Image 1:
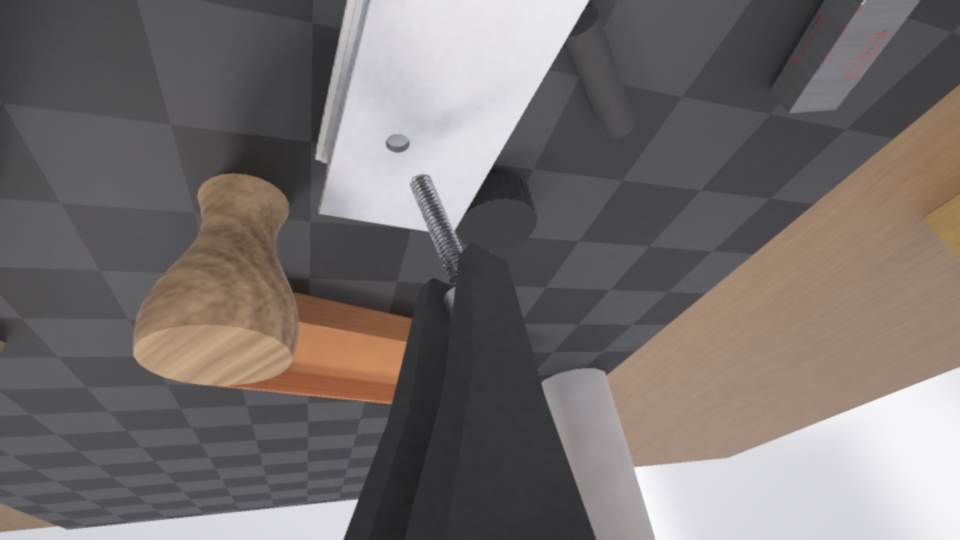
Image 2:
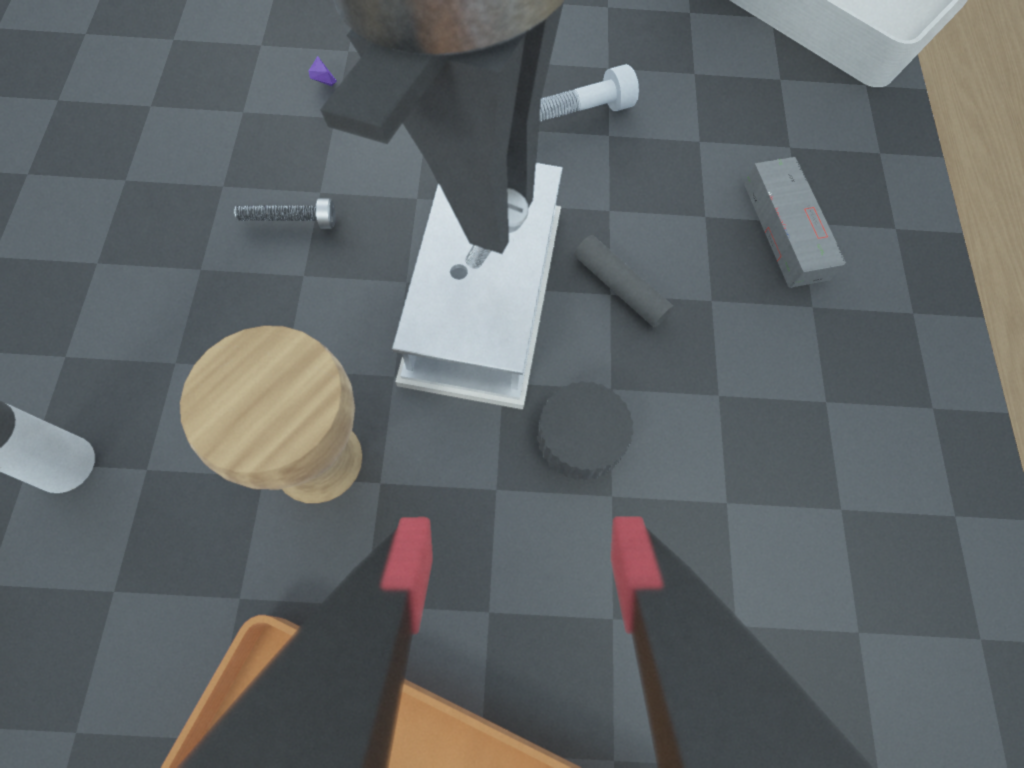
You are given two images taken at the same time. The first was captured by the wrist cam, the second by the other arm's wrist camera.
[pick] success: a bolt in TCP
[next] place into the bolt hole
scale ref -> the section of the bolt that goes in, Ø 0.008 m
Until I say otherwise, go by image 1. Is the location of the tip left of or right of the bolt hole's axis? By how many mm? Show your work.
Tip at (419, 180), bolt hole at (397, 143)
Gap along the axis ≈ 14.1 mm
Pushed straight in, it lands at (416, 152)
Its miss has a component of 18.2 px right
Scale that way ≈ 2.86 px/mm
Offset = 18.2 / 2.86 = 6.4 mm
Answer: 6.4 mm right
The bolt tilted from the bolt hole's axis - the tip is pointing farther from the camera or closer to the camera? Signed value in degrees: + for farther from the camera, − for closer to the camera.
-11
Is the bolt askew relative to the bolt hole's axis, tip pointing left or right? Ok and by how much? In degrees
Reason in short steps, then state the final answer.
Tip at (419, 180)
30 mm back along its center line: (451, 254)
If it were straight, that would be at (427, 250)
The difference has a component of 24.6 px right
At about 3.21 px/mm, that's 24.6 / 3.21 = 7.7 mm
Its back end leans asin(7.7 / 30) = 15° that way, so its tip points left
Answer: 15° left
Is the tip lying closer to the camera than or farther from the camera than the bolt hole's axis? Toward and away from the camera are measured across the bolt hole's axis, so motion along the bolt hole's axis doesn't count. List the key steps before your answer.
Image 1: tip at (419, 180), bolt hole at (397, 143)
Image 2: tip at (473, 260), bolt hole at (458, 271)
Let g be the gap along the axis, d the offset away from image 1's camera, and s the offset to the right in image 1
s ≈ 6.4 mm
In image 1 it looks 12.3 mm out along the axis: 0.65 g + 0.76 d - 0.02 s = 12.3
In image 2 it looks 4.2 mm out along the axis: 0.53 g - 0.84 d + 0.07 s = 4.2
Solving: g = 14.0 mm, d = 4.4 mm
Answer: farther
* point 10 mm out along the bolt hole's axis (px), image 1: (399, 163)
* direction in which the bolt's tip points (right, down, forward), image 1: [-0.38, -0.86, 0.34]
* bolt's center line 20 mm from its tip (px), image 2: (486, 241)
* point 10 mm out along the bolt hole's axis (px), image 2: (457, 259)
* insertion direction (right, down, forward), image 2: [-0.03, 0.38, 0.93]
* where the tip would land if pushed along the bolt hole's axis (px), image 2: (474, 278)
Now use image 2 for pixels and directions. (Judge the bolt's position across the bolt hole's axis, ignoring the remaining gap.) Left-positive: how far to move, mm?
6.8 mm
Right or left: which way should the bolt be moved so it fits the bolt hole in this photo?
left
